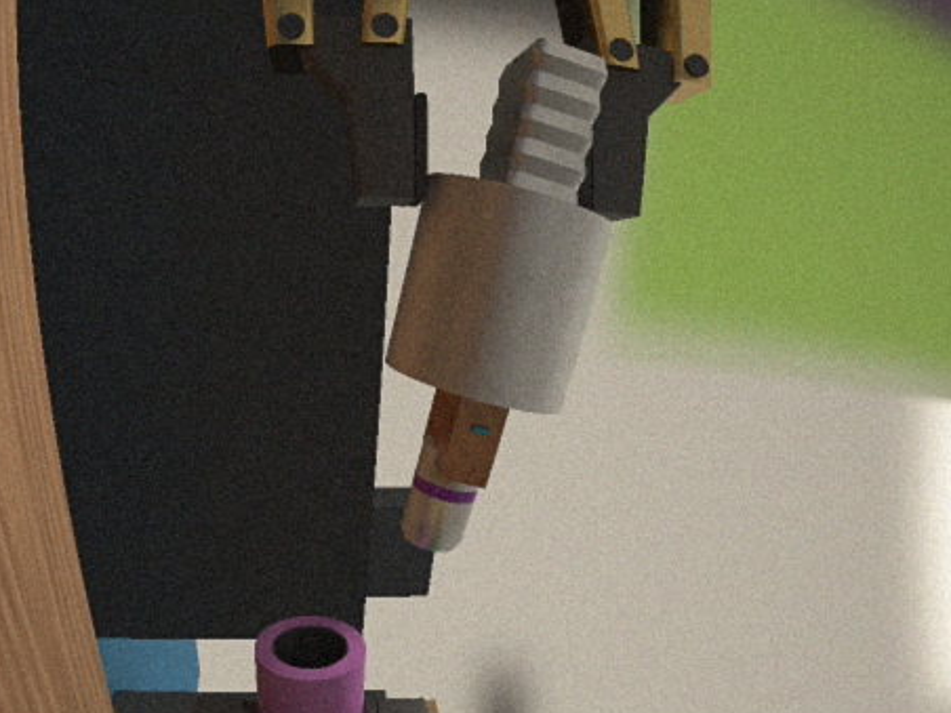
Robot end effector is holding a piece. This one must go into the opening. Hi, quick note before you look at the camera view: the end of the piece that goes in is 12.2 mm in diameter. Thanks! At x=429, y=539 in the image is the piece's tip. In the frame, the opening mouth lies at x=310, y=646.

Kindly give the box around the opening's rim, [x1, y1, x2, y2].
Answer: [275, 626, 345, 667]

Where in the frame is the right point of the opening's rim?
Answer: x=345, y=648

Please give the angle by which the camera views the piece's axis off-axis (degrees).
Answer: 68°

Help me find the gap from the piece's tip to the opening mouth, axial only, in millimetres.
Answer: 11.9 mm

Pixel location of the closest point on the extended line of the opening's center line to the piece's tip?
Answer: x=310, y=587

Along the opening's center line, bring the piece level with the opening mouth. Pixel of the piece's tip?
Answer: x=424, y=593

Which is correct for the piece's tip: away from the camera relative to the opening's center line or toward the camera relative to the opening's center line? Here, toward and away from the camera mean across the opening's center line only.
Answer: Away

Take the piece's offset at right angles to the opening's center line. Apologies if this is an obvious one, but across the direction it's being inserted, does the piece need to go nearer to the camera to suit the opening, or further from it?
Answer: nearer

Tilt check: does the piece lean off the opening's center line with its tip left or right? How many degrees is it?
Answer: Left, 11°

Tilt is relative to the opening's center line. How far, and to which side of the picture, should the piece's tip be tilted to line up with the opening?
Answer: 11° to the right

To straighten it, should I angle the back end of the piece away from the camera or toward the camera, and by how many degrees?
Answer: Toward the camera, 2 degrees

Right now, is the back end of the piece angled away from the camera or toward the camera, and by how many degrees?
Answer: Away from the camera, 2 degrees
